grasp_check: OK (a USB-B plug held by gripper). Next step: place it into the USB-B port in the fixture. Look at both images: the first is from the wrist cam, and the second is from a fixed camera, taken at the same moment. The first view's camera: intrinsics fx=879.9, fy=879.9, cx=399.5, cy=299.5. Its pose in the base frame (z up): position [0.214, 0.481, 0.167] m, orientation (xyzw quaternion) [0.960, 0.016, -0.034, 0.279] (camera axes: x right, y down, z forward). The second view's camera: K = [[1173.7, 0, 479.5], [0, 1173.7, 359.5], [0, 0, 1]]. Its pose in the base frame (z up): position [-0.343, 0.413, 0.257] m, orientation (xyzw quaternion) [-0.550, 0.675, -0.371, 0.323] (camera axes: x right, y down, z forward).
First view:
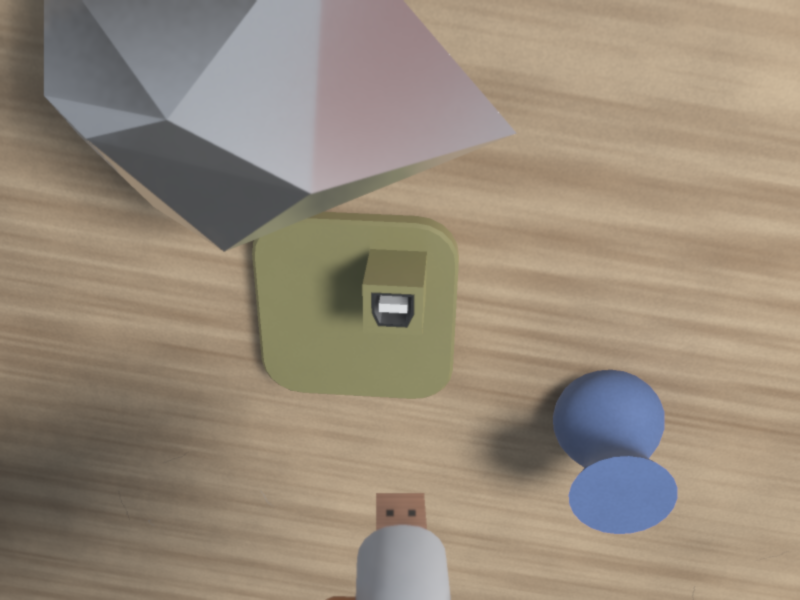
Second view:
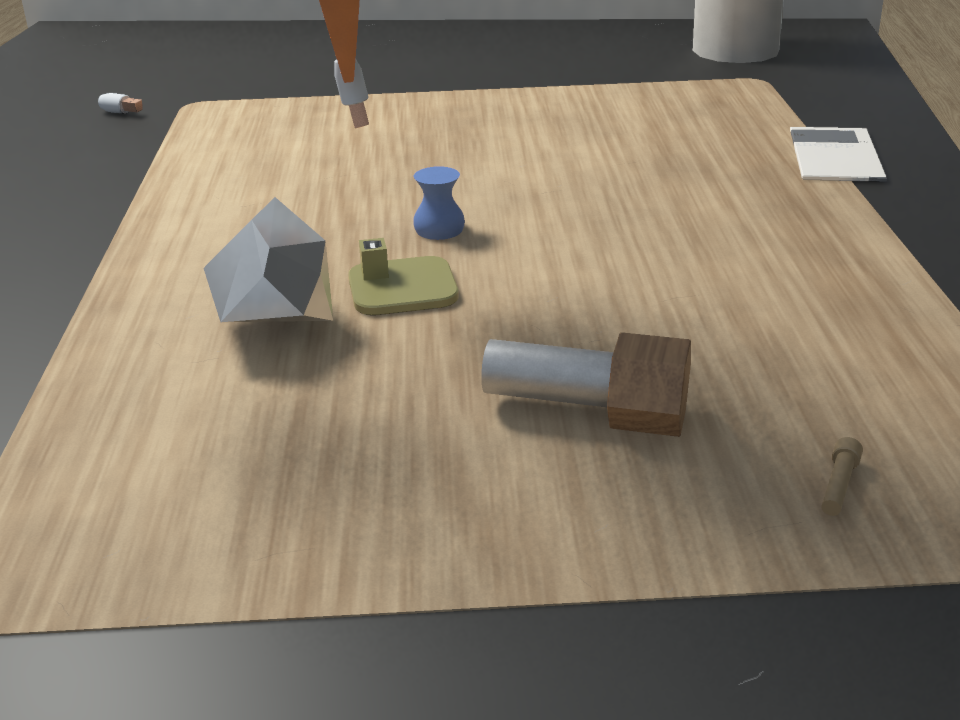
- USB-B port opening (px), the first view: [392, 310]
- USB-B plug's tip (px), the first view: [399, 510]
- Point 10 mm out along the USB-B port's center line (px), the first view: [389, 335]
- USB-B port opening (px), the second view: [372, 244]
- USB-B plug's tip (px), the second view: [361, 124]
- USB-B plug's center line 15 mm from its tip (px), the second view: [353, 94]
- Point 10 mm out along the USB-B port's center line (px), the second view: [371, 226]
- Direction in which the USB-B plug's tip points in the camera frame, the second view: [0.20, 0.87, 0.45]
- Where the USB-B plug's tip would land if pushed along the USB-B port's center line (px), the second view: [371, 239]
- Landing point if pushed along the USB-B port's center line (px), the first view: [420, 311]

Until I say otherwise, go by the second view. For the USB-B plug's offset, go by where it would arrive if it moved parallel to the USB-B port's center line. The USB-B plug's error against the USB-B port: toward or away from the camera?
Away

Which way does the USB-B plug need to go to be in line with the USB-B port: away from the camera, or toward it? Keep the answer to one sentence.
It needs to go toward the camera.

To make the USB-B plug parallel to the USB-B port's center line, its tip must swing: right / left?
Left

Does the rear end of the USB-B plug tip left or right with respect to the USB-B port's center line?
Left

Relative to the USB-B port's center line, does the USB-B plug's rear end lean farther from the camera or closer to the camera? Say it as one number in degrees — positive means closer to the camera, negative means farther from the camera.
-5

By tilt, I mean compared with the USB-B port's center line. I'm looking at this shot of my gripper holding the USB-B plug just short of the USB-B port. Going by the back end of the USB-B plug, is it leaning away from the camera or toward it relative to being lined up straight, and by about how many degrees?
Away from the camera, 5°
